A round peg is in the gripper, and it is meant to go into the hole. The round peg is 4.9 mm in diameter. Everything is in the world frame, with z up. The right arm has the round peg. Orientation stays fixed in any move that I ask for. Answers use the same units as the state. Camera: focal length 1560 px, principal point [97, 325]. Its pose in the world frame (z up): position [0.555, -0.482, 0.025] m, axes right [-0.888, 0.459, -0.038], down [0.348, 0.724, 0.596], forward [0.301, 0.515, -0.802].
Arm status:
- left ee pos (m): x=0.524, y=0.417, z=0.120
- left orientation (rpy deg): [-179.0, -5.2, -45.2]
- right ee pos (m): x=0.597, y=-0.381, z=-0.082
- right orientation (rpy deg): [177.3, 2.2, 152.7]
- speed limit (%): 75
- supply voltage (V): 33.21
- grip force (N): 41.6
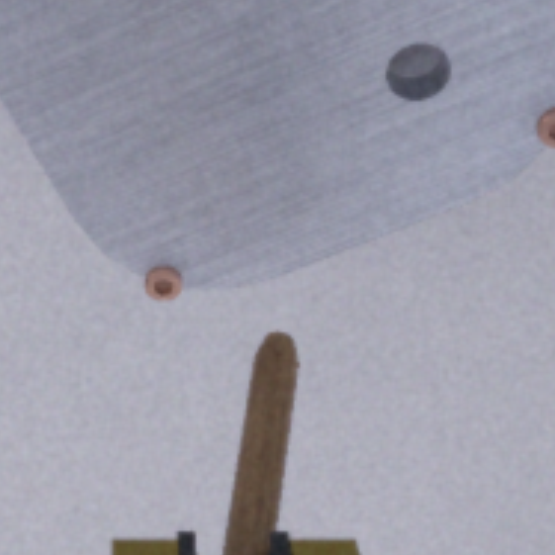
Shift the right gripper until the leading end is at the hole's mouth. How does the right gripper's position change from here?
x=-0.024, y=-0.018, z=-0.011

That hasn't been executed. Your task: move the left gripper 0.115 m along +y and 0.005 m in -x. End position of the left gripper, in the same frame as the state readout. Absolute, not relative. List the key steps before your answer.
Now at x=0.524, y=0.417, z=0.120
Move by x=-0.005, y=0.115, z=0.000
x: 0.524 - 0.005 = 0.519
y: 0.417 + 0.115 = 0.532
z: 0.120 + 0.000 = 0.120
Answer: x=0.519, y=0.532, z=0.120
